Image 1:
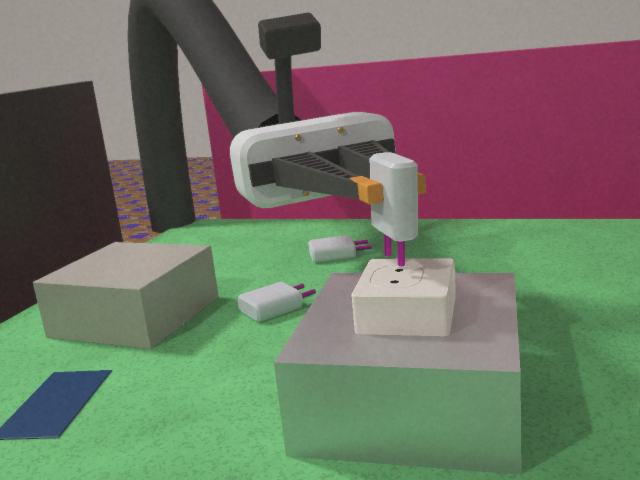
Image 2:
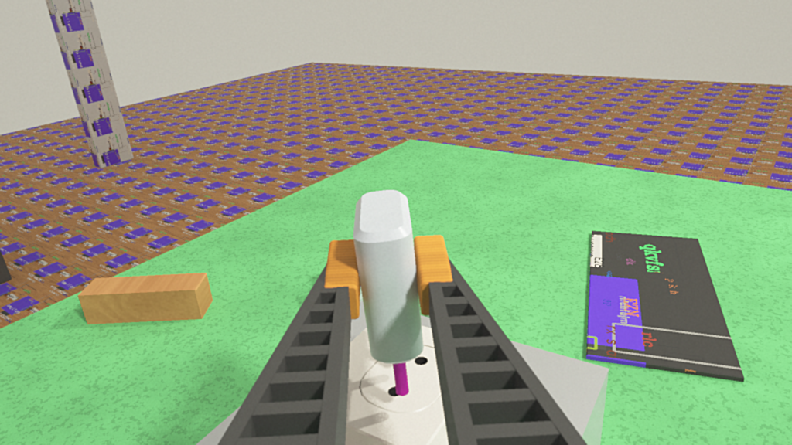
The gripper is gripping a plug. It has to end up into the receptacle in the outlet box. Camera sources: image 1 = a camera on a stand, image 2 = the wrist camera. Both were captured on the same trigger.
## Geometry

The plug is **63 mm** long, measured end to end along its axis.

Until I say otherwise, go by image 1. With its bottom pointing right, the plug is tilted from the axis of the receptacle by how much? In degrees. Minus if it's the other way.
-3
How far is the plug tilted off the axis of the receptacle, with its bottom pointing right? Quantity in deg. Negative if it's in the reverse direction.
-3
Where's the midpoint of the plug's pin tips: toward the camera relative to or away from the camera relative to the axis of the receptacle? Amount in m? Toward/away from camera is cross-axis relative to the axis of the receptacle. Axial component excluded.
Away, 0.0080 m
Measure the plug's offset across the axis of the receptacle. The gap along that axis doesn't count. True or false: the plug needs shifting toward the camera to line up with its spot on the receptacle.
True
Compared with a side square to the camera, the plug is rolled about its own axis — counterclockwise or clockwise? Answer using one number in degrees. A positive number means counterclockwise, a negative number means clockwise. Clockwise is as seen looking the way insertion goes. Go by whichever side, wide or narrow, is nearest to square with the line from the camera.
+25
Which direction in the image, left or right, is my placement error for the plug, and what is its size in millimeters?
Left, 0.8 mm
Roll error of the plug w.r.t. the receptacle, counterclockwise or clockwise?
Counterclockwise
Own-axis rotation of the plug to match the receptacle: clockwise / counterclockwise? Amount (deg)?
Clockwise, 33°
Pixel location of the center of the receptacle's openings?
[396, 275]
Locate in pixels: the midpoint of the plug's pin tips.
[394, 260]
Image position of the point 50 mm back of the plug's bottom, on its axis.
[393, 179]
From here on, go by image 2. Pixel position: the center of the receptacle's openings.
[408, 375]
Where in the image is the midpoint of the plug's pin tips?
[401, 374]
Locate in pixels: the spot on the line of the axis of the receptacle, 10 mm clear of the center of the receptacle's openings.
[407, 353]
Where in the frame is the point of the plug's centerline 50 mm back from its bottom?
[385, 246]
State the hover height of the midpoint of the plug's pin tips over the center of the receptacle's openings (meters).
0.0069 m
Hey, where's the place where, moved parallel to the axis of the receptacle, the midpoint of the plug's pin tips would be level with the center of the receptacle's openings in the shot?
[402, 390]
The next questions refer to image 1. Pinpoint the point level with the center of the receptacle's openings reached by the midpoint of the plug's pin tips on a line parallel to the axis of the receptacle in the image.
[395, 271]
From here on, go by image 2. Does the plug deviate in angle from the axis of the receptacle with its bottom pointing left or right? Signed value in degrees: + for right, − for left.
+2
